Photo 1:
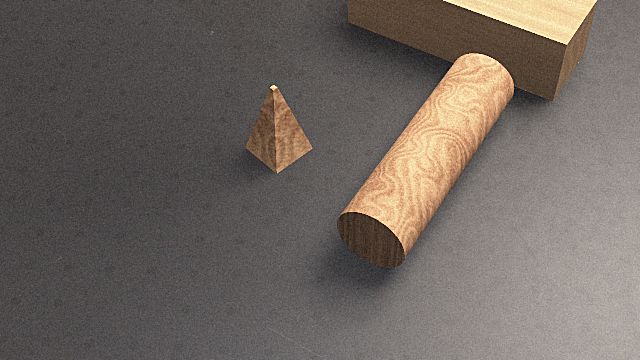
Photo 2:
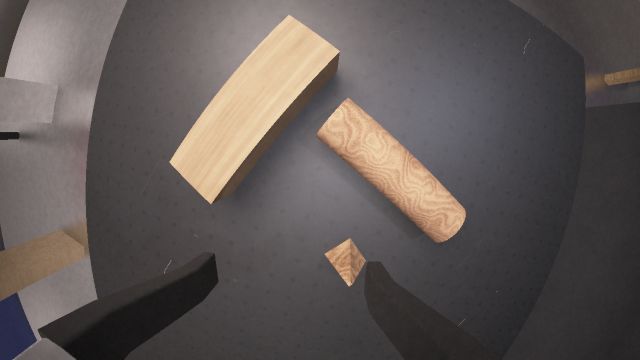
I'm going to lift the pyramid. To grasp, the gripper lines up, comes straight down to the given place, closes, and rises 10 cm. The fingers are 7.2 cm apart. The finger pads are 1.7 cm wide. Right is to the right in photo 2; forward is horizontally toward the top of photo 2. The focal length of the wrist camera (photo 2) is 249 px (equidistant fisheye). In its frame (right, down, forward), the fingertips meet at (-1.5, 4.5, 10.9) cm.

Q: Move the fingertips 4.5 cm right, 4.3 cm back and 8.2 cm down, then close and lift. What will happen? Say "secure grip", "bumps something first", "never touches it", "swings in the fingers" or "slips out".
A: secure grip
